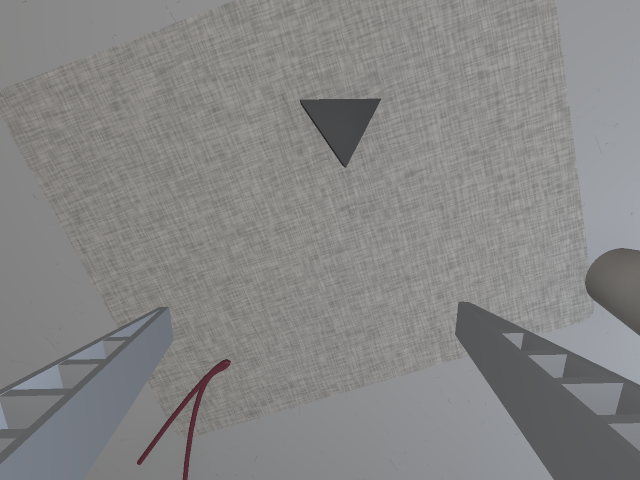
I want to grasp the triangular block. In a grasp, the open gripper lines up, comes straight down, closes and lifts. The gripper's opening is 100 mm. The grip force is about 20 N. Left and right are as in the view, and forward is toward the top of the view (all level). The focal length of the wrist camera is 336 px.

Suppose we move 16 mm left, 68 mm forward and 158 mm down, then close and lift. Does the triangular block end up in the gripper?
No

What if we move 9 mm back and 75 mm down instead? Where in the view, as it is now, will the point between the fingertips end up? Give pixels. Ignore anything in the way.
(314, 270)

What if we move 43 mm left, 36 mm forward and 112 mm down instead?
(247, 185)

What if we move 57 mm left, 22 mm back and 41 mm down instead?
(196, 321)

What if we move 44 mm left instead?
(189, 322)

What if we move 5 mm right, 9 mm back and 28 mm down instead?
(326, 307)

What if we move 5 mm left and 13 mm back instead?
(302, 354)

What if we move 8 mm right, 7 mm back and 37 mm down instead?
(331, 295)

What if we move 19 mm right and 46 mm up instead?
(403, 422)
